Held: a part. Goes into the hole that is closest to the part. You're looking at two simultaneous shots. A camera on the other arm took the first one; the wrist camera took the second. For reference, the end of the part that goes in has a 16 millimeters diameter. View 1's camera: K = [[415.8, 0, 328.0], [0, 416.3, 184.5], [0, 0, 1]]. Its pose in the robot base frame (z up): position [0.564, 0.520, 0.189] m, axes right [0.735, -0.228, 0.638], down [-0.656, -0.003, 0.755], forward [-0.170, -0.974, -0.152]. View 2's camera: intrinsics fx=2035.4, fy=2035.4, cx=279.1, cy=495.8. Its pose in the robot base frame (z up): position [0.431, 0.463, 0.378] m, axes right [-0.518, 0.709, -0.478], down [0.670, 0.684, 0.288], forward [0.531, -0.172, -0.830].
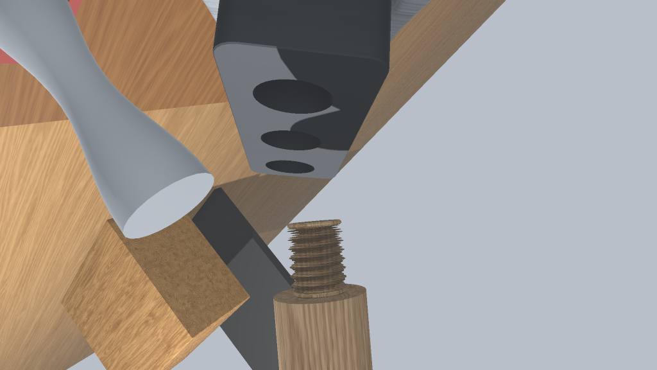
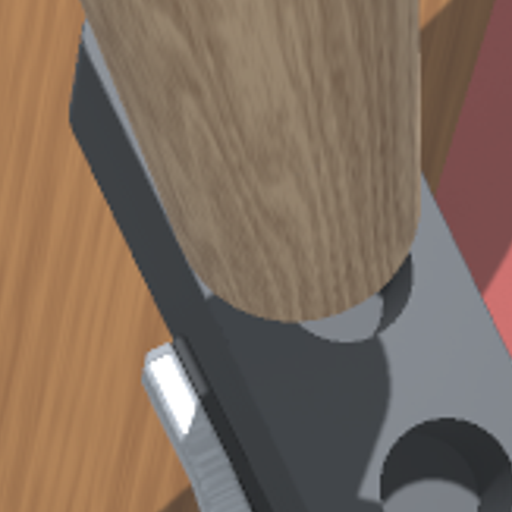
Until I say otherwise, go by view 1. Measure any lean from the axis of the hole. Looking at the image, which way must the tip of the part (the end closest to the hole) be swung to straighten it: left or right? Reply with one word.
right
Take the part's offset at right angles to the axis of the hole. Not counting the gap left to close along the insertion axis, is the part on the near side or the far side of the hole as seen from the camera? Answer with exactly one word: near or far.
far
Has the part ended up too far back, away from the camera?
Yes
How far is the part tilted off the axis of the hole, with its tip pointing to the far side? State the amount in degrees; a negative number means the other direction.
-9
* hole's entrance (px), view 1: (291, 141)
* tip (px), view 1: (314, 221)
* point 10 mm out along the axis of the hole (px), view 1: (288, 174)
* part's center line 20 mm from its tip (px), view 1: (319, 292)
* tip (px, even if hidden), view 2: (305, 248)
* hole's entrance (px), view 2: (344, 272)
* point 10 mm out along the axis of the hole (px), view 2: (359, 257)
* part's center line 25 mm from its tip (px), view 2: (293, 185)
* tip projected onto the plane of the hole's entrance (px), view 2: (277, 283)
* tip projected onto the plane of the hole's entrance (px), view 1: (319, 146)
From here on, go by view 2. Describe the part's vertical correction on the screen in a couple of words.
Move it up
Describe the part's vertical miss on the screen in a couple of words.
Too far down
